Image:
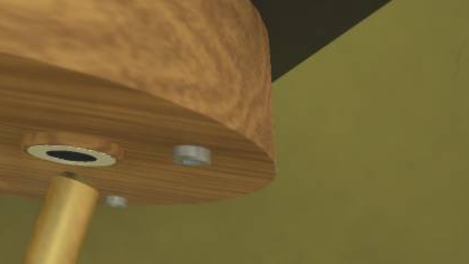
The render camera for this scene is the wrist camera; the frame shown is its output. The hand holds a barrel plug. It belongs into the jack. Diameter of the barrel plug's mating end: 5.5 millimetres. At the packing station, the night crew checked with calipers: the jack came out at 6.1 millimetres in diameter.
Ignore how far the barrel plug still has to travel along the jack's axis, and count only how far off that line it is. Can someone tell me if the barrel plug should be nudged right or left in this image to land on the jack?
It should be nudged left.

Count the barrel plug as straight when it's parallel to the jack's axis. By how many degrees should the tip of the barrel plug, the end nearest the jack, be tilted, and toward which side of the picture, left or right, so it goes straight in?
13.2° to the left

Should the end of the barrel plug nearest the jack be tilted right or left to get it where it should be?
left

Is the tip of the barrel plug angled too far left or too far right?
Too far right
